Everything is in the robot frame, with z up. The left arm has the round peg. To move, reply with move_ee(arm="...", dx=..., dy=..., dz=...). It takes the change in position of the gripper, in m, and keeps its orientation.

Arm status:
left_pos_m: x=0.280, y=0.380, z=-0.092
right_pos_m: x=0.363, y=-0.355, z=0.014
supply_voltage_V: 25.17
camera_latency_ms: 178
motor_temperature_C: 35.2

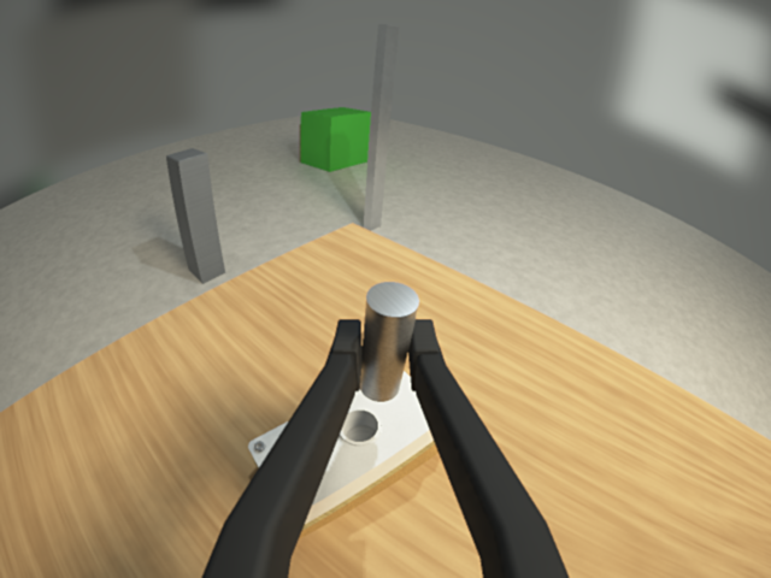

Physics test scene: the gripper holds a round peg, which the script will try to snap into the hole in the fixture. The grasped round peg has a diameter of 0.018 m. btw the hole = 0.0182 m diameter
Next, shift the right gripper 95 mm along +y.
move_ee(arm="right", dx=0.000, dy=0.095, dz=0.000)
